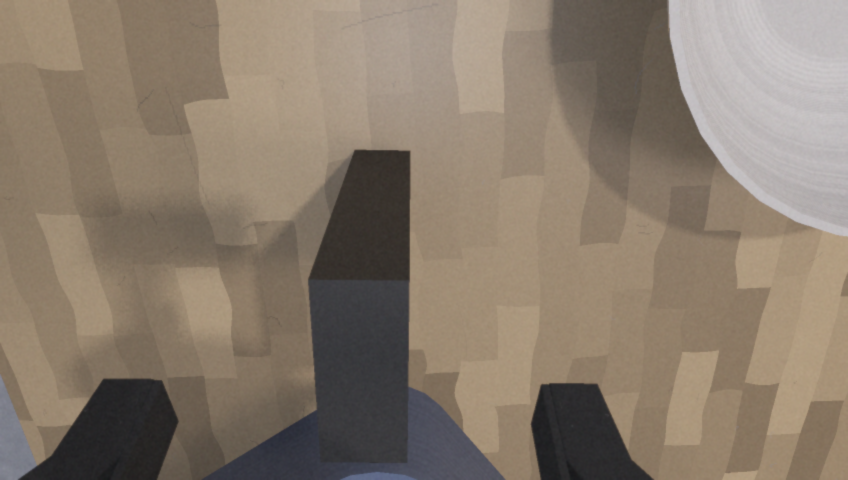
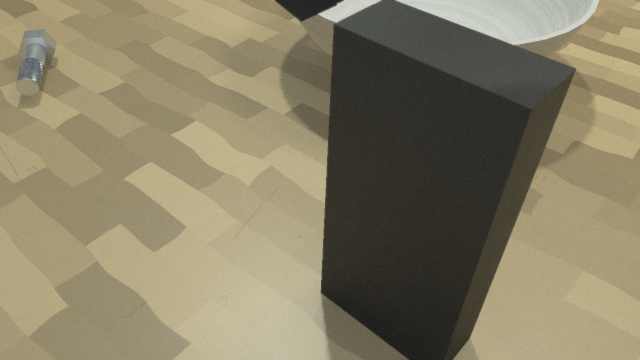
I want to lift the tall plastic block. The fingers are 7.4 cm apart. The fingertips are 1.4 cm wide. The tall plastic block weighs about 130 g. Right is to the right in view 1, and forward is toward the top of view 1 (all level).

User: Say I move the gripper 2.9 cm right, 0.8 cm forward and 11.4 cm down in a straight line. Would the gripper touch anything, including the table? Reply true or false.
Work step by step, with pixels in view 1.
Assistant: Path of the gripper's tip: (355, 401) to (457, 187)
Height above the table: 13.9 cm to 2.5 cm
After 7.2 cm, the body of the gripper hits the tall plastic block at (365, 462).
Answer: true
